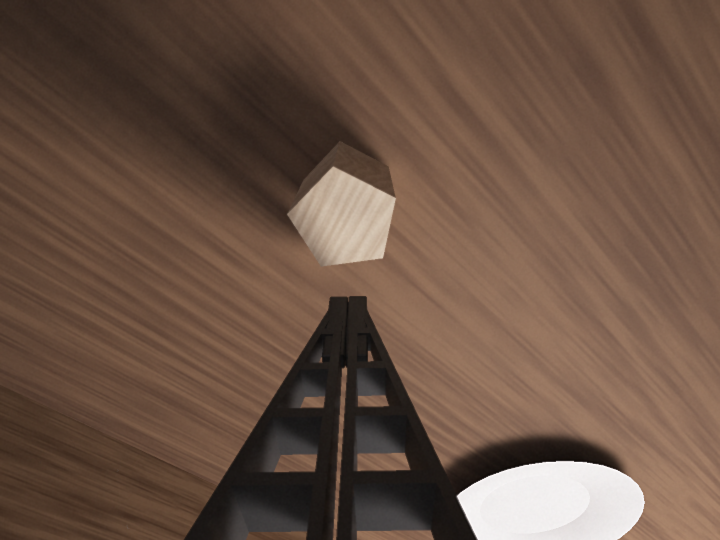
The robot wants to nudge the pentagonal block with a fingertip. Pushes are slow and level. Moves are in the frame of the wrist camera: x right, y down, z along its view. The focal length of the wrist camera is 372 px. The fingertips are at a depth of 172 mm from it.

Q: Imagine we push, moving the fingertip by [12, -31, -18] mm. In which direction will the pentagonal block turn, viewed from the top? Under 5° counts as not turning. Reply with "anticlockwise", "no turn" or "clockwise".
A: anticlockwise

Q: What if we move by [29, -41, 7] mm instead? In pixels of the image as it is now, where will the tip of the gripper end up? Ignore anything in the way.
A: [408, 215]

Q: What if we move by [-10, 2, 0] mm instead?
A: [327, 305]

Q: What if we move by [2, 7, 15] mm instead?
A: [354, 312]

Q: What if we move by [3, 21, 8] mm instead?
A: [355, 343]
